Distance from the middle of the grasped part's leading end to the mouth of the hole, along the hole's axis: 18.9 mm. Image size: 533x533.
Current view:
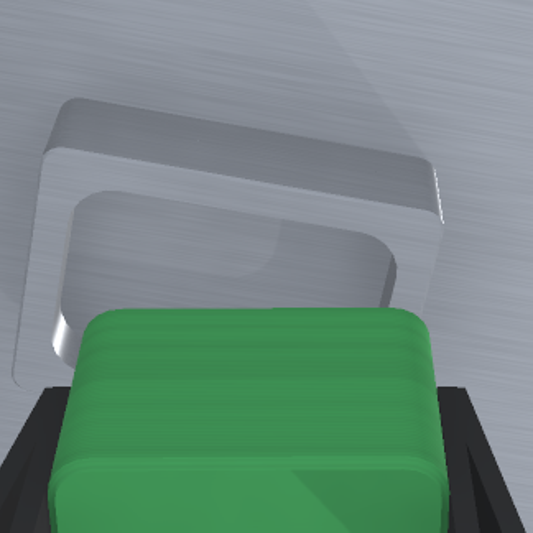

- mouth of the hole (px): (222, 305)
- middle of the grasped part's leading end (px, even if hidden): (258, 394)
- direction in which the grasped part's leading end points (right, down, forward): [-0.01, -0.42, 0.91]
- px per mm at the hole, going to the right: 7.4
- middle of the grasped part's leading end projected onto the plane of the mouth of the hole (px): (263, 307)

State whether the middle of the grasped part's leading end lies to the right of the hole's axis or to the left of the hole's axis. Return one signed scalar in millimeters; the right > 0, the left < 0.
6

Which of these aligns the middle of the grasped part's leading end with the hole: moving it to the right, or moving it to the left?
left

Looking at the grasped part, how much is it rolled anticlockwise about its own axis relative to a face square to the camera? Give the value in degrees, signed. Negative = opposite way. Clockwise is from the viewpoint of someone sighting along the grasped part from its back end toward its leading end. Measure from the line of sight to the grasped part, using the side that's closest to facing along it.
3.2

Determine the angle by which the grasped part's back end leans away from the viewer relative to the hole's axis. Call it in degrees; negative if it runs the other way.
1.7

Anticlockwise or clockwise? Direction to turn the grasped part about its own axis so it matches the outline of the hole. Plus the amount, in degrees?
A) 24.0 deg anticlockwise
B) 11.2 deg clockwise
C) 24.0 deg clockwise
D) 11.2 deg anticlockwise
B
